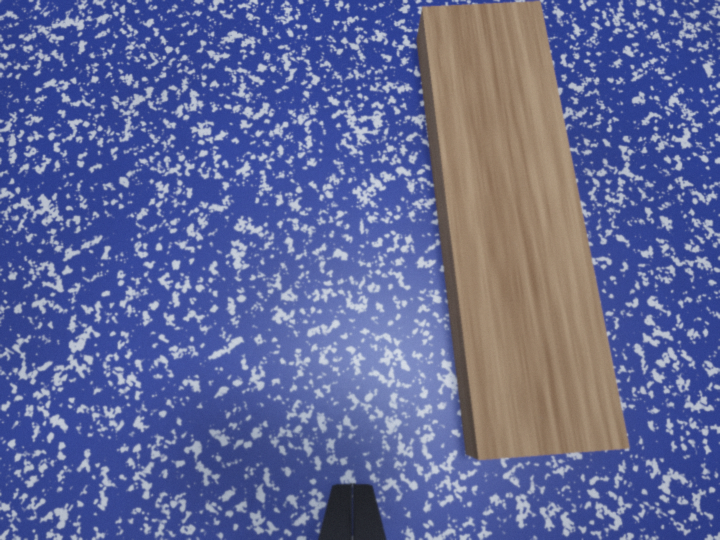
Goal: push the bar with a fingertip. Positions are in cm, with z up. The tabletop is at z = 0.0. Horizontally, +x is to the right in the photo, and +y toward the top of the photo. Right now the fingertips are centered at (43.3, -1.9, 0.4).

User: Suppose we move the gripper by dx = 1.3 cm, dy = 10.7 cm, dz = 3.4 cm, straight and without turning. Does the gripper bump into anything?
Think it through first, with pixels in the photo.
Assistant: Path of the gripper's tip: (352, 489) to (397, 119)
Height above the table: 0.4 cm to 3.8 cm
Nothing is in the way.
Answer: No

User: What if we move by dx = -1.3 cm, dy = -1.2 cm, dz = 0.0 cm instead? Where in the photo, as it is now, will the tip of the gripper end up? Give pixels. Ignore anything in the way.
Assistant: (307, 531)

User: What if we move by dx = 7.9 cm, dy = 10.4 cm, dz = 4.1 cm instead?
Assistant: (631, 117)
